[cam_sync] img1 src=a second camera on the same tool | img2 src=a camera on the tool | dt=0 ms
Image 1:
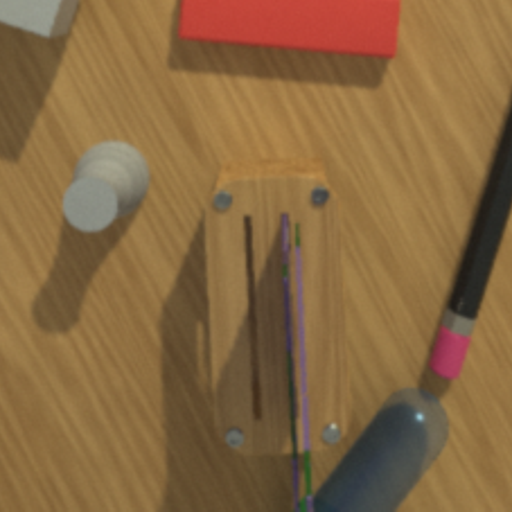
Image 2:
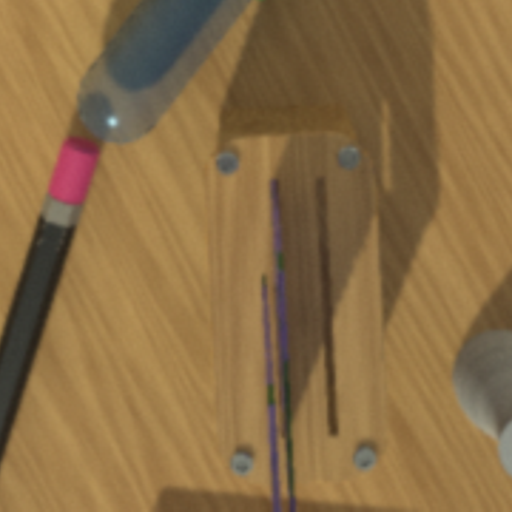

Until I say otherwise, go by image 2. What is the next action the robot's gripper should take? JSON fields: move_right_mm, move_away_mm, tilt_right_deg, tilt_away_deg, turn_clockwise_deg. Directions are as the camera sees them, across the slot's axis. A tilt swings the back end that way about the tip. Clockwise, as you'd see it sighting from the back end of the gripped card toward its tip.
{"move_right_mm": 13.6, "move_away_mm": -7.8, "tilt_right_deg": -1, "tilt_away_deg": 11, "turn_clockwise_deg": 0}
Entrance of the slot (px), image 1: [252, 317]
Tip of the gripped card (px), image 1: [302, 330]
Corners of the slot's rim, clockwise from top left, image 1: [243, 216], [251, 215], [261, 419], [253, 419]
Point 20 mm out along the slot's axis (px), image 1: [249, 347]
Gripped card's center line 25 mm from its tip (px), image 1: [305, 397]
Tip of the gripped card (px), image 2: [271, 427]
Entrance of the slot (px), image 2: [327, 306]
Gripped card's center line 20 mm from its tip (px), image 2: [273, 463]
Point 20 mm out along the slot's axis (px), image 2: [334, 347]
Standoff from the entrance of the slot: 33 mm
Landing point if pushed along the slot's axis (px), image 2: [267, 349]
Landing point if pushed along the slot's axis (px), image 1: [299, 283]
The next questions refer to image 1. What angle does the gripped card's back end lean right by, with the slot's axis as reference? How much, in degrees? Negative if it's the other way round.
+1
